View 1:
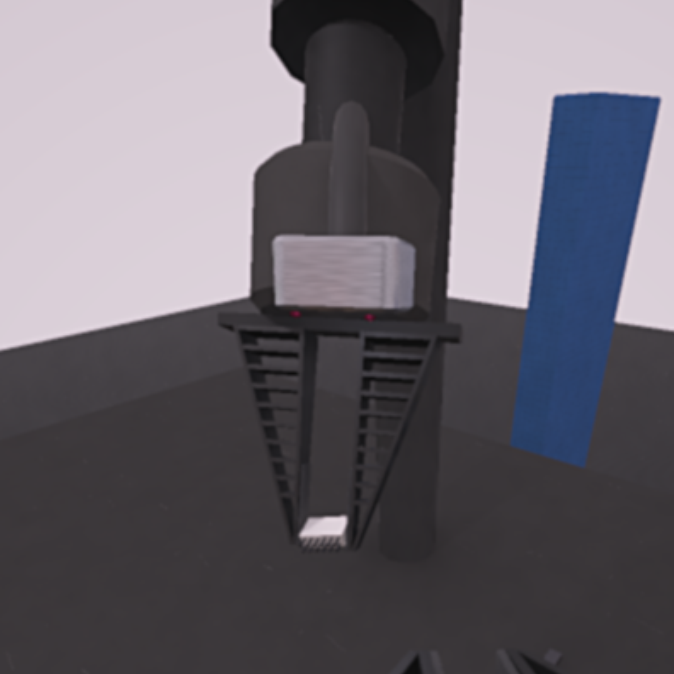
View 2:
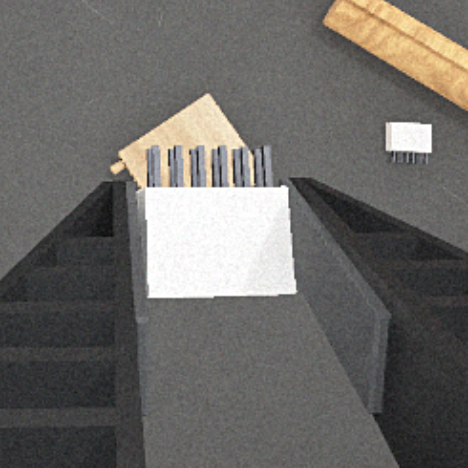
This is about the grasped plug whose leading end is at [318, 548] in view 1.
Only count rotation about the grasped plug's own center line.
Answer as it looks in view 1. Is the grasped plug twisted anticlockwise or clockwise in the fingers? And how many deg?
Anticlockwise, 10°

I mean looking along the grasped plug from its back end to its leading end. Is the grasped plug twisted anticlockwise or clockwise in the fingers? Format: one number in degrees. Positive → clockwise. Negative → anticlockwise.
10

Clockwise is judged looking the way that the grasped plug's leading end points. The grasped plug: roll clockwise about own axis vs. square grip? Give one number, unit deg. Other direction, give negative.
10
